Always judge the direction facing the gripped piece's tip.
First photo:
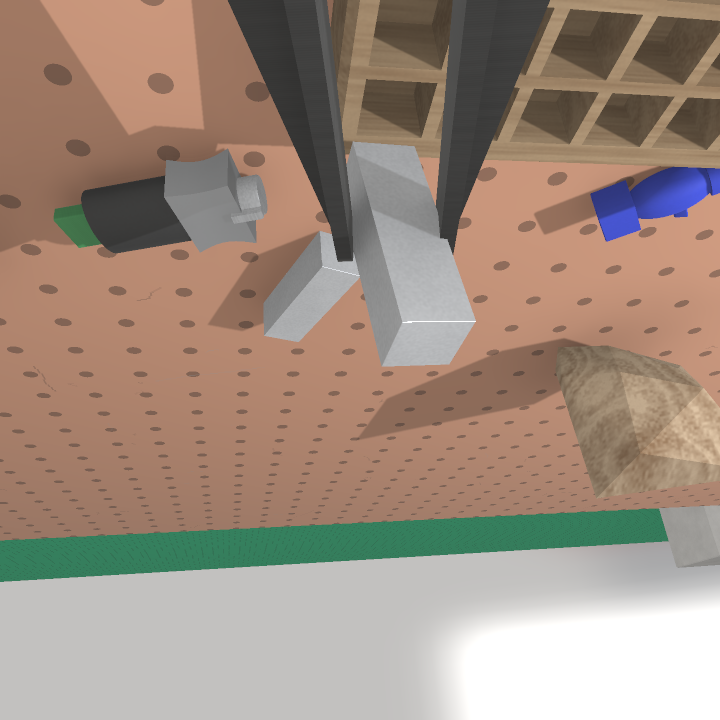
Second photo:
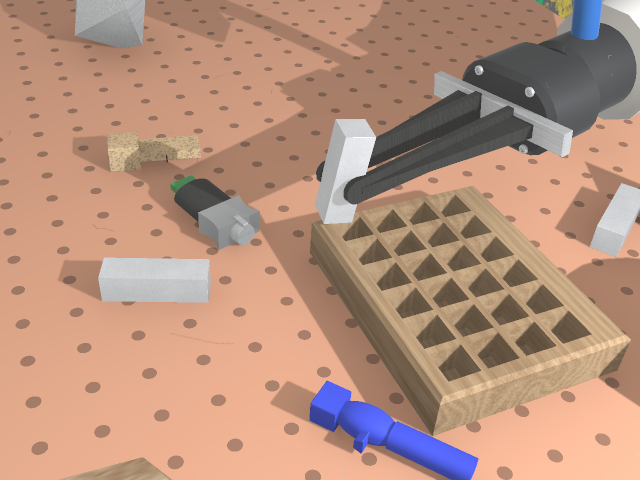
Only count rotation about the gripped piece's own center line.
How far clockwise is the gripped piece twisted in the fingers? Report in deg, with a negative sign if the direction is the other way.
-17
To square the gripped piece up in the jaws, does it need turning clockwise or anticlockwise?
Clockwise
